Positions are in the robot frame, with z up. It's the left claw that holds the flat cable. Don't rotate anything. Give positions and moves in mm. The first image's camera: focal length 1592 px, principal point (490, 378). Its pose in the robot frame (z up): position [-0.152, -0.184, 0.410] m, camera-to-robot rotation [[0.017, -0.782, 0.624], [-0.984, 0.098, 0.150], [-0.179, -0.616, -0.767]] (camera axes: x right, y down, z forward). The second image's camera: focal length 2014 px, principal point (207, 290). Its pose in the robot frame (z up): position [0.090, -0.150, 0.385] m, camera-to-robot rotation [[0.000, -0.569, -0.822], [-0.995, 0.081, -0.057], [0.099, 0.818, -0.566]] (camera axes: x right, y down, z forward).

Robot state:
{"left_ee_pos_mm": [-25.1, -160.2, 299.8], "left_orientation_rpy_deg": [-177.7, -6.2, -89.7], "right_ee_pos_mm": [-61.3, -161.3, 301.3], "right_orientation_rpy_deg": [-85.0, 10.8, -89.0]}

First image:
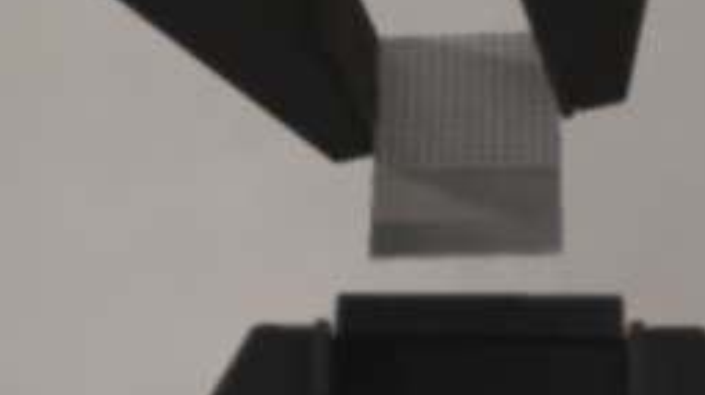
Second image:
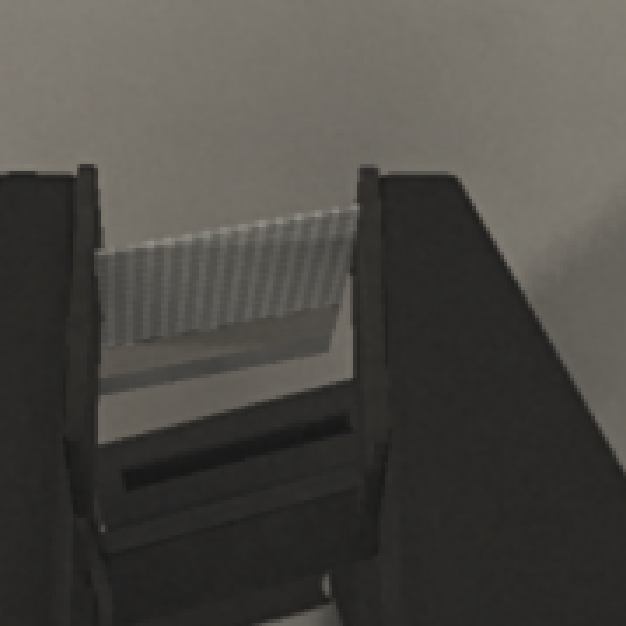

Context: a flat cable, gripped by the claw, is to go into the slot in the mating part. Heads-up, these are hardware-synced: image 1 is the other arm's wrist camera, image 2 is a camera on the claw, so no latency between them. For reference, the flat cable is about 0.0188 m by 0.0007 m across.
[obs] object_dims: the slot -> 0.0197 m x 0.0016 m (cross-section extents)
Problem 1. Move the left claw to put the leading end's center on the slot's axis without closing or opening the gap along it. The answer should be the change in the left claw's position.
[-0.2, -2.0, 2.8]
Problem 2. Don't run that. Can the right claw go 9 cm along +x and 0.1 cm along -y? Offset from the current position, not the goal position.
[90.0, -1.0, 0.0]
